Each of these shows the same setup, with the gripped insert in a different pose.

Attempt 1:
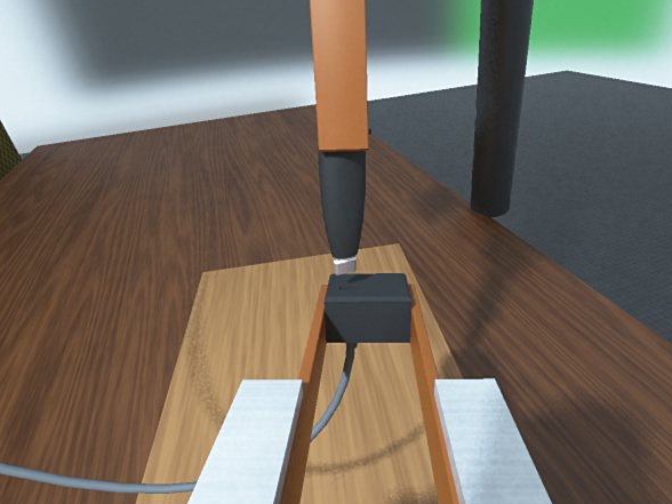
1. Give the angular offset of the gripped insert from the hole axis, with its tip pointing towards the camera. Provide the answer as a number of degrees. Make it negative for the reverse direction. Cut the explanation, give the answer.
0
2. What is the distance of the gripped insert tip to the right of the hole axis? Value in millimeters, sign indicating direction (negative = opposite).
-1.5
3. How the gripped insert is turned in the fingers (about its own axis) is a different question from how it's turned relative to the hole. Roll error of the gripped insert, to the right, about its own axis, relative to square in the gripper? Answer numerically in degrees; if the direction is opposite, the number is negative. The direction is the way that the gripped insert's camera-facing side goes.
29
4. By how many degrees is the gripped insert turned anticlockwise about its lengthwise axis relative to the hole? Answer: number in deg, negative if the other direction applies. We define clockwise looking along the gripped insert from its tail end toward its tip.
29

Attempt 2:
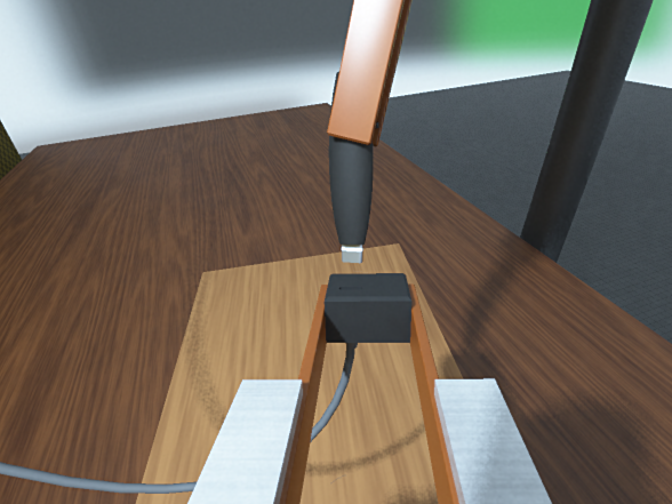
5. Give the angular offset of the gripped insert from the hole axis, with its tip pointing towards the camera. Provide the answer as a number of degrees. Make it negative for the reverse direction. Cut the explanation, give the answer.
10
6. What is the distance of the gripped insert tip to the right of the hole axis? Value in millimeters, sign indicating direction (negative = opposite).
0.7
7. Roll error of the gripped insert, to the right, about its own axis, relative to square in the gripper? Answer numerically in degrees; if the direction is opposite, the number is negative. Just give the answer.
-10
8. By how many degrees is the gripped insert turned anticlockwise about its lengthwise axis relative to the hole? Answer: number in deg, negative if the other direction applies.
-21
